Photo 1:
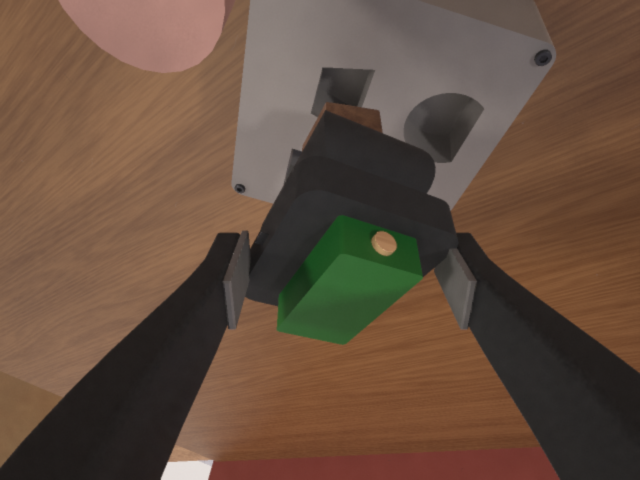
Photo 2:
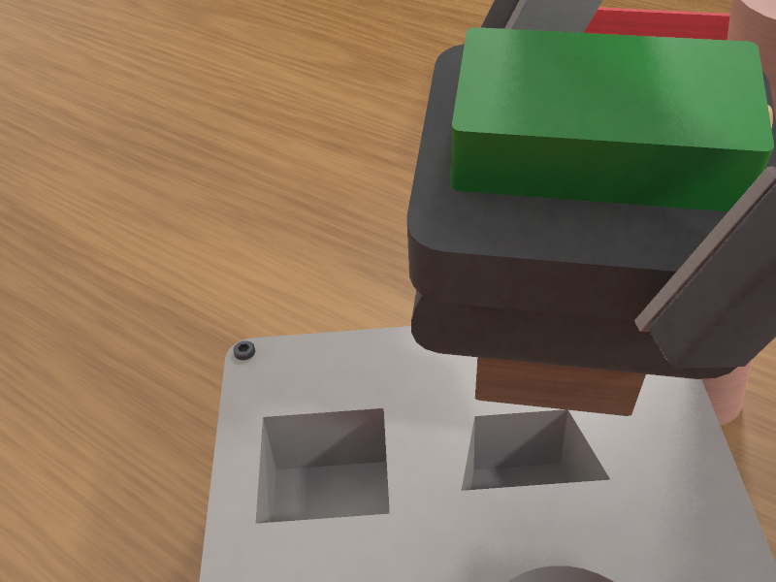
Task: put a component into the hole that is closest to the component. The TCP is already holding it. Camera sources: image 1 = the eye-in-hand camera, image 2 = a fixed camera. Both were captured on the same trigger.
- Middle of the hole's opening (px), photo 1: x=339, y=98

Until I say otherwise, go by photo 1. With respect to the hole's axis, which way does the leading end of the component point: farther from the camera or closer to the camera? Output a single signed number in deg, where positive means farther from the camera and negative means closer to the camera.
-1
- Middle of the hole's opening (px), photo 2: x=528, y=447

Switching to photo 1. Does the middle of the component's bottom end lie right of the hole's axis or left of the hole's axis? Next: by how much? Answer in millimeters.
Right, 1.8 mm

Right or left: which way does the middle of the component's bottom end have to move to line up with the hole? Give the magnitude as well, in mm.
Left, 1.8 mm
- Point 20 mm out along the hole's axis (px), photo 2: x=532, y=397

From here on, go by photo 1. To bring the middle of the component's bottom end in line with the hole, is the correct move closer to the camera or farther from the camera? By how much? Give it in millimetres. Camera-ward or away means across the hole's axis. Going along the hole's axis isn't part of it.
Farther, 3.7 mm

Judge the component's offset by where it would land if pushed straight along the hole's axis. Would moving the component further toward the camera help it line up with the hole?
No
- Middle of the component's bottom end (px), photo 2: x=553, y=371
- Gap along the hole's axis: 30.7 mm
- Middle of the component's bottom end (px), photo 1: x=336, y=131
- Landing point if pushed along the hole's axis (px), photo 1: x=344, y=92
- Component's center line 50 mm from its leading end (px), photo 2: x=582, y=224
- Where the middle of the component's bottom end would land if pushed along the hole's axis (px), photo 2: x=544, y=451
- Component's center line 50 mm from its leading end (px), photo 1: x=339, y=223

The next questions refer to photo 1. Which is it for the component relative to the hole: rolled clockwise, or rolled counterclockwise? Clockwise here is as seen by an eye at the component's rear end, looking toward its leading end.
Clockwise

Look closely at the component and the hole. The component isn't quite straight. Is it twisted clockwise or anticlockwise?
clockwise
